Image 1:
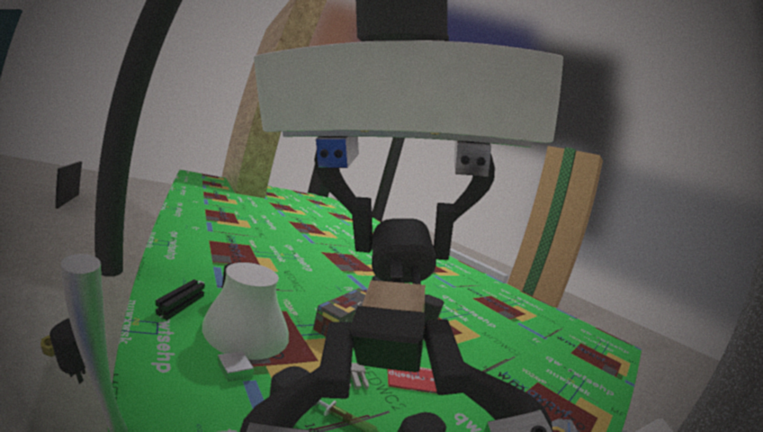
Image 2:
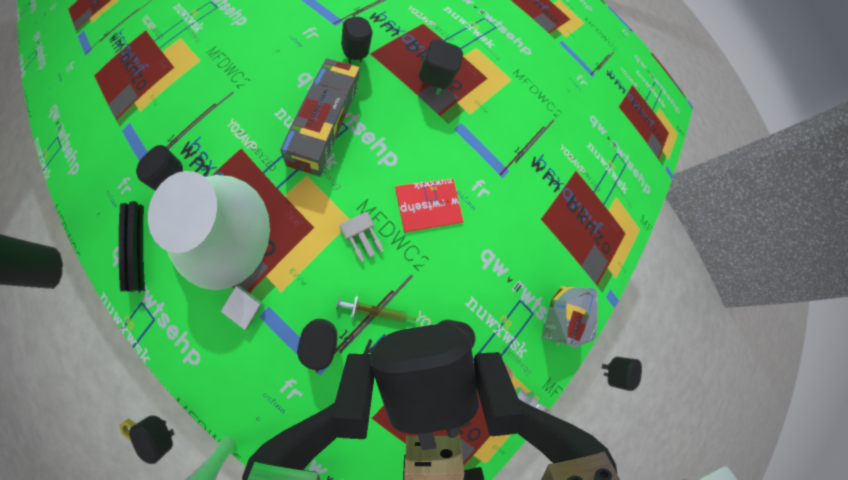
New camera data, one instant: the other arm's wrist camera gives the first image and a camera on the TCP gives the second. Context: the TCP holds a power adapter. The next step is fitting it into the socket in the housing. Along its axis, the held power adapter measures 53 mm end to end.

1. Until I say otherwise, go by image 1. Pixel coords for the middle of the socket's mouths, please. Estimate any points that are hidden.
(398, 299)
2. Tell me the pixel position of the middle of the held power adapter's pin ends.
(406, 286)
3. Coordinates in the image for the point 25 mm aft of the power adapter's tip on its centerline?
(403, 259)
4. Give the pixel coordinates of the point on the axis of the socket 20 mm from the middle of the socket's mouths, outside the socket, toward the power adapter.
(403, 273)
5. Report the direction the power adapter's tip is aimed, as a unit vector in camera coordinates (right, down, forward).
[0.00, 0.47, -0.88]
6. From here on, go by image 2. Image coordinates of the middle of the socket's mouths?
(433, 453)
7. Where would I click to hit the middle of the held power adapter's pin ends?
(440, 436)
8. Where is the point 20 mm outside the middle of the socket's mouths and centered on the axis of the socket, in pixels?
(435, 427)
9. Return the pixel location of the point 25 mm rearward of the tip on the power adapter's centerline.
(430, 398)
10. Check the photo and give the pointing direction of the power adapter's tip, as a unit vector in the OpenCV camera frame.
[0.18, 0.96, 0.23]
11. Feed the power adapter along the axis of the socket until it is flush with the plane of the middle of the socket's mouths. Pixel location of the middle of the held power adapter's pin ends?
(439, 451)
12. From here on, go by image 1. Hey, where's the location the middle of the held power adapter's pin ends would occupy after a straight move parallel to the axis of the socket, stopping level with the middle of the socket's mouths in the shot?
(403, 301)
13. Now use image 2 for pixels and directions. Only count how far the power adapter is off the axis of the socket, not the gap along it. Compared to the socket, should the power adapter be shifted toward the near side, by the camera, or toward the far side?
Toward the near side, 2 mm.
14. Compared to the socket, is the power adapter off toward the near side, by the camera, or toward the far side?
Toward the far side, 2 mm.
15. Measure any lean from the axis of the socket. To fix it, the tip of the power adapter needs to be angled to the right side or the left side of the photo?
It needs to be angled to the left side.
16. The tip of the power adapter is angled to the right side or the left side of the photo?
It is angled to the right side.
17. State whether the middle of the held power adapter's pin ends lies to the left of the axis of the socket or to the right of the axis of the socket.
Right
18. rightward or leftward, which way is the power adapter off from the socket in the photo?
rightward
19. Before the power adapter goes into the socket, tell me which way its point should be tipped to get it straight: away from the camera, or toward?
Away
